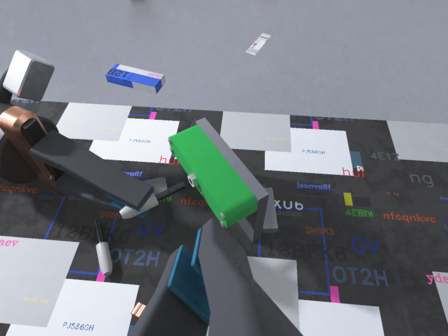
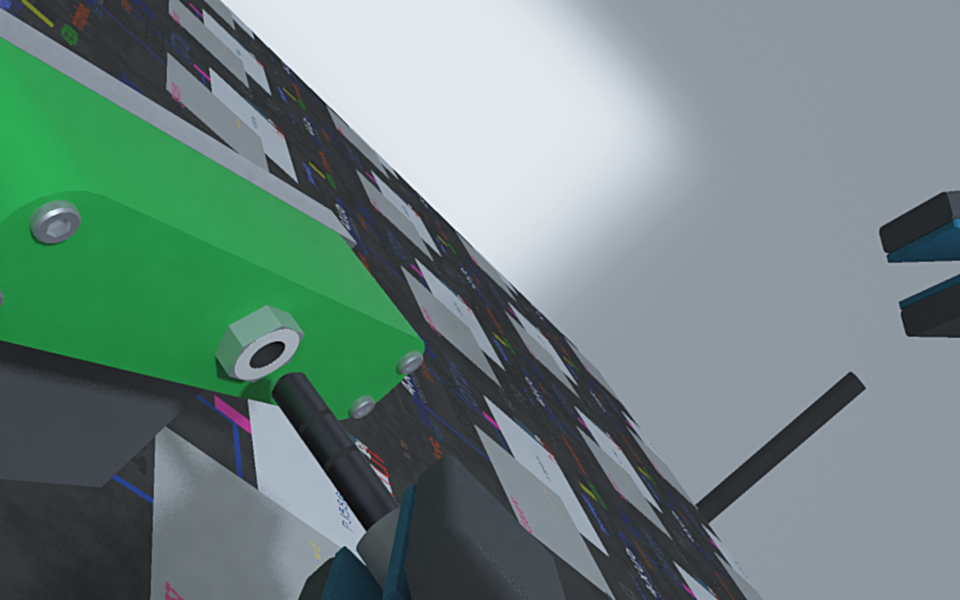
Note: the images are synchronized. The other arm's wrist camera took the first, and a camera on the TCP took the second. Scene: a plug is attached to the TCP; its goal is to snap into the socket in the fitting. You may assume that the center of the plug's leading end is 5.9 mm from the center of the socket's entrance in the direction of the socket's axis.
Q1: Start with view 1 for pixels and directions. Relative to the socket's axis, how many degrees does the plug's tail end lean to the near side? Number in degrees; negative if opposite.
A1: 1

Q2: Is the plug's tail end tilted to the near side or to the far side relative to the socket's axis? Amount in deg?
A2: 1° to the near side
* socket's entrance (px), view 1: [190, 181]
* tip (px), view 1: [185, 184]
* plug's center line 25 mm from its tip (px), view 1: [160, 196]
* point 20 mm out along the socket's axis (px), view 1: [171, 190]
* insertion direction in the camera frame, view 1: [0.85, -0.42, 0.32]
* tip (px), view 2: [285, 381]
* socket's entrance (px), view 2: [267, 354]
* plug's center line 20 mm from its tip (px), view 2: [352, 476]
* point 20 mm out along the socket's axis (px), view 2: [331, 447]
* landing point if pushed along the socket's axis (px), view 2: [267, 354]
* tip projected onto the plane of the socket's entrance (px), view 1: [190, 181]

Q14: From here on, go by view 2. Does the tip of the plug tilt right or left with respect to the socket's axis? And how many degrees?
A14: 1° left
